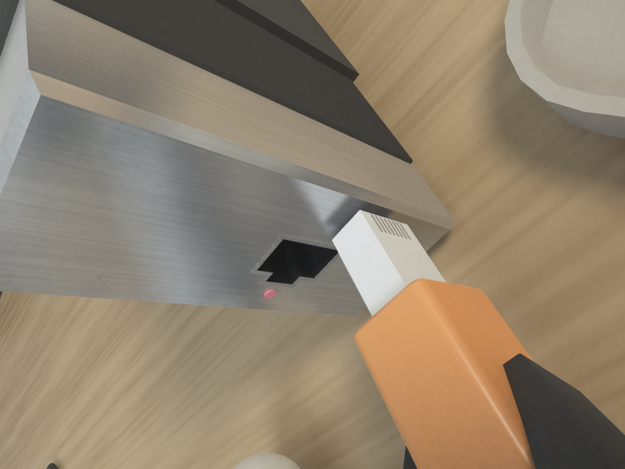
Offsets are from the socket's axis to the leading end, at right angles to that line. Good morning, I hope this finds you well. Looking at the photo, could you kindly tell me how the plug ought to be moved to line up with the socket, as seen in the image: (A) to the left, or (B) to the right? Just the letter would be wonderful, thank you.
A
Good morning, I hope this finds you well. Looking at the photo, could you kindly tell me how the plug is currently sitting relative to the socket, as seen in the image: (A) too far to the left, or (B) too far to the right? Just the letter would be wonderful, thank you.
B
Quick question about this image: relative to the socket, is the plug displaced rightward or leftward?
It's displaced rightward.
